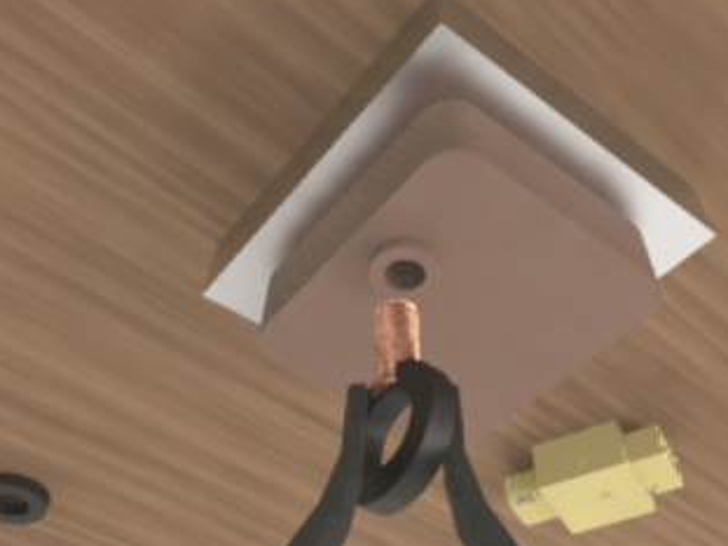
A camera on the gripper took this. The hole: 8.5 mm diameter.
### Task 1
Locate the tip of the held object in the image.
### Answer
[397, 313]
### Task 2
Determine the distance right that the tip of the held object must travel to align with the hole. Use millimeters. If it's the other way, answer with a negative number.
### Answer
1.4
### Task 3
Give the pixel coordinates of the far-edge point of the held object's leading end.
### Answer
[397, 328]
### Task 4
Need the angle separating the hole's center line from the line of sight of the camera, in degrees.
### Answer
41.9°
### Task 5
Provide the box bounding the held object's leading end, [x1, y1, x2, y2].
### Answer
[376, 298, 418, 328]
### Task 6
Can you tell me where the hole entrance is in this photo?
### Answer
[404, 275]
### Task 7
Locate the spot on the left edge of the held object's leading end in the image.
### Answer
[376, 313]
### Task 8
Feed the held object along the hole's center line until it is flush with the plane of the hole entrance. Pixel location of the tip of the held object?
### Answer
[397, 261]
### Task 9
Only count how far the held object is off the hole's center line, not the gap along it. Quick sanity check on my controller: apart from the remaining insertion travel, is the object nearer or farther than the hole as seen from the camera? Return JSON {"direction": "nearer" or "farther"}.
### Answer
{"direction": "nearer"}
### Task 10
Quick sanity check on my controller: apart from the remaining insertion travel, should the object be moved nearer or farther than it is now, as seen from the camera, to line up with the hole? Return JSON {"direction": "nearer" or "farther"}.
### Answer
{"direction": "farther"}
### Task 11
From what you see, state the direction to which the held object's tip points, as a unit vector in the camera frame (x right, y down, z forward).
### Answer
[0.00, -0.64, 0.77]
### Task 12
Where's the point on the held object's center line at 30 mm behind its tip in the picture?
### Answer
[395, 449]
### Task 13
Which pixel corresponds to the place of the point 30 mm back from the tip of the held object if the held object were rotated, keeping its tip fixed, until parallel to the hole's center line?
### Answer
[395, 449]
